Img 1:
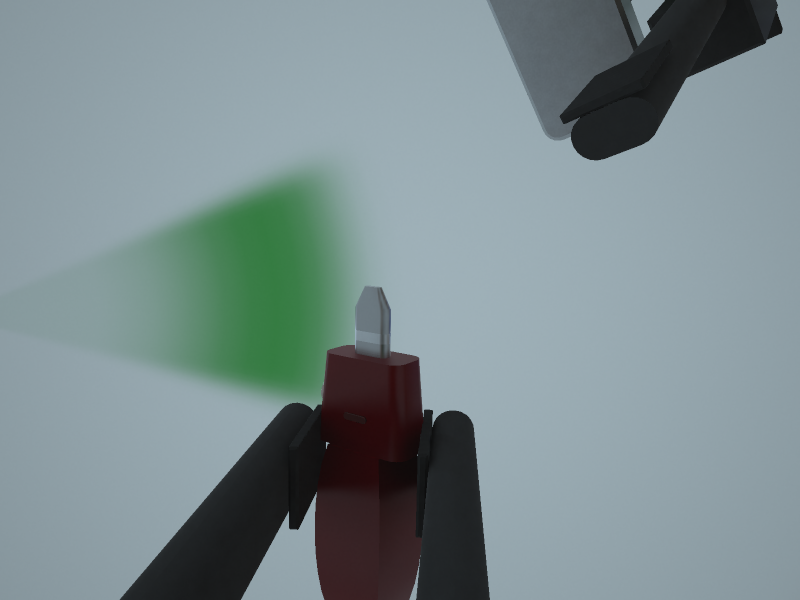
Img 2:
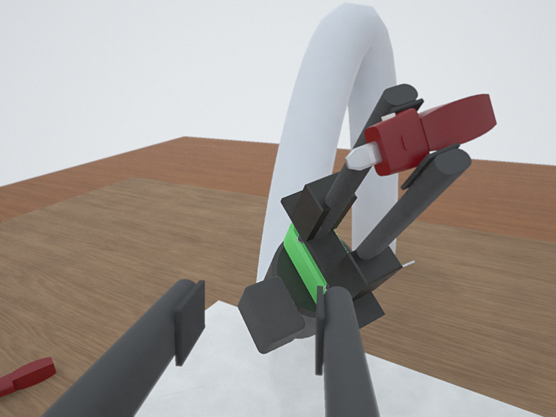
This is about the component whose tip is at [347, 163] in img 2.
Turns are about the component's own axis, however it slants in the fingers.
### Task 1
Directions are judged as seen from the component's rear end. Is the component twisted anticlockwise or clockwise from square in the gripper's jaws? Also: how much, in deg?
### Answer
anticlockwise, 29°
